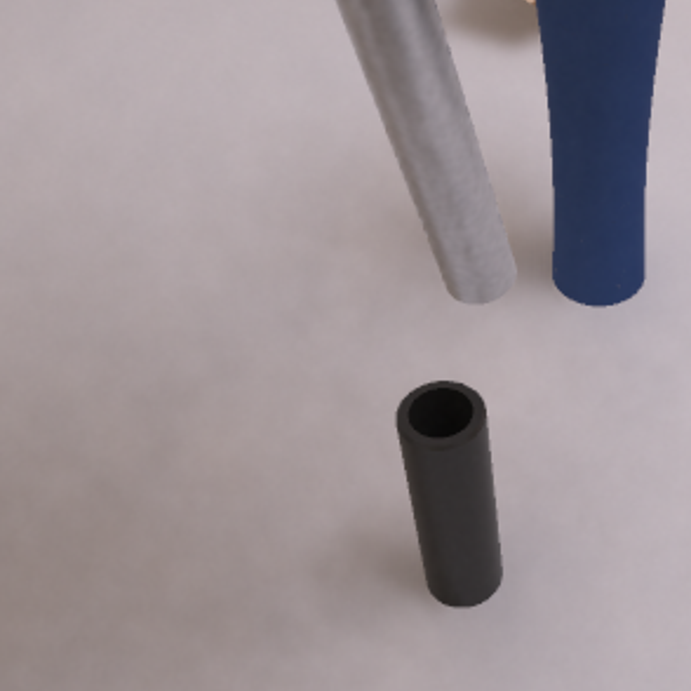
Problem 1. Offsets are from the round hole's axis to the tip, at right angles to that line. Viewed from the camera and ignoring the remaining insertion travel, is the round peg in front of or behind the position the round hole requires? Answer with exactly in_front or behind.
in_front

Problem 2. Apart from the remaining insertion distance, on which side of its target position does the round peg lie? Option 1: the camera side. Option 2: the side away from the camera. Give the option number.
1

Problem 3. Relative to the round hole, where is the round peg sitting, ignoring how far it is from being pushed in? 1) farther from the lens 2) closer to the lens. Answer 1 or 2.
2

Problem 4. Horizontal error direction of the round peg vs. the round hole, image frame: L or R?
R

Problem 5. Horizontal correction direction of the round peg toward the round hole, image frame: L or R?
L

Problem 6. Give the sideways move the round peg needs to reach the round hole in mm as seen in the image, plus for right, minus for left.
-5.3 mm

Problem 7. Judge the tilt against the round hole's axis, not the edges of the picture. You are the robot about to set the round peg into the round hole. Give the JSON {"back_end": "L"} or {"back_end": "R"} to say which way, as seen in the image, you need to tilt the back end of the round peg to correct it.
{"back_end": "R"}

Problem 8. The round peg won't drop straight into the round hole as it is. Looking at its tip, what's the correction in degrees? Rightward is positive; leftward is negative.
-9°

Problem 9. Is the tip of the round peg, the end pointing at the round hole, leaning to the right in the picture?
Yes

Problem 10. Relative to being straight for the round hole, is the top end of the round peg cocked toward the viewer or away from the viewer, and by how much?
Toward the viewer, 5°
